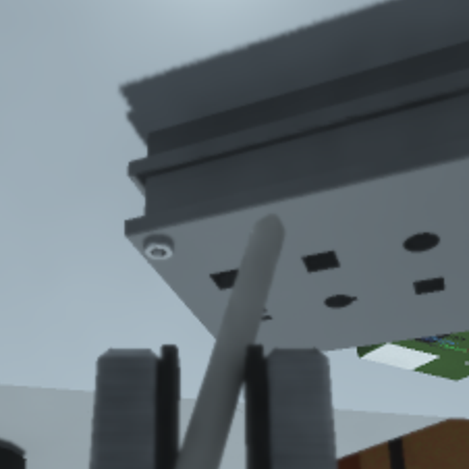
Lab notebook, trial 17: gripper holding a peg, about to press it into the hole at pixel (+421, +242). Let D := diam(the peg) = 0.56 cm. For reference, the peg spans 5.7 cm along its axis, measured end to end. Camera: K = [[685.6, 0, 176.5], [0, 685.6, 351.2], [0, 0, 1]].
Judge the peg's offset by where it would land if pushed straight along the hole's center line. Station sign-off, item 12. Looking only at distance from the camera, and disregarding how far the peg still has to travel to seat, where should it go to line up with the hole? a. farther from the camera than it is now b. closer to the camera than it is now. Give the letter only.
a
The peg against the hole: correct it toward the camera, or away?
away
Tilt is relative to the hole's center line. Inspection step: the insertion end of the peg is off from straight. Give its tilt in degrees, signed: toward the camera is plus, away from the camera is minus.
-15°
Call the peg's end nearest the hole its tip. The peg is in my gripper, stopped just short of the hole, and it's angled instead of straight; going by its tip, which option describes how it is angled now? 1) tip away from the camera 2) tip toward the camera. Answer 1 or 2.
1
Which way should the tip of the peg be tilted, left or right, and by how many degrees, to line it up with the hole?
Left, 12 degrees
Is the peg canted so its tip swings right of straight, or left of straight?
Right
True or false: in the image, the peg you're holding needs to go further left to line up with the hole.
False
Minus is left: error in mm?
-26.2 mm
